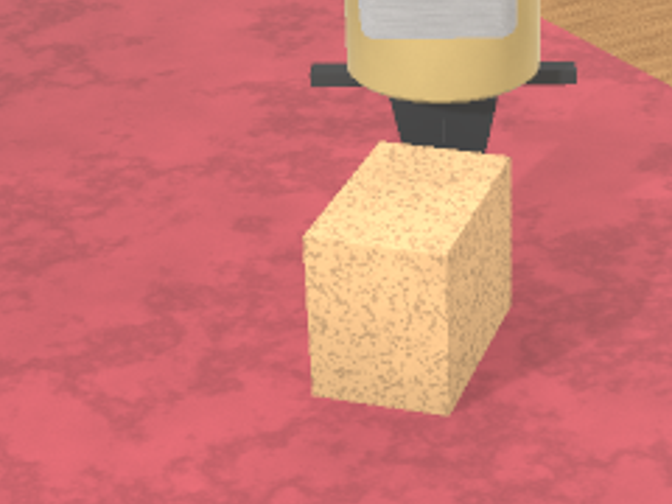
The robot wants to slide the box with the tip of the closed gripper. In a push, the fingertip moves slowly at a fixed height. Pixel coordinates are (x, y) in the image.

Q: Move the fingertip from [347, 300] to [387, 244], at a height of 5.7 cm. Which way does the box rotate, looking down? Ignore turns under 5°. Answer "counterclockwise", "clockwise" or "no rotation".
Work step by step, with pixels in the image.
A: In the image, it goes mostly up.
The center of mass is at [413, 273]. Projected to the push's height, it's at [411, 215].
The push's line passes through the center of mass.
Pushing up, through the center of mass, slides it with almost no turn.
Answer: no rotation
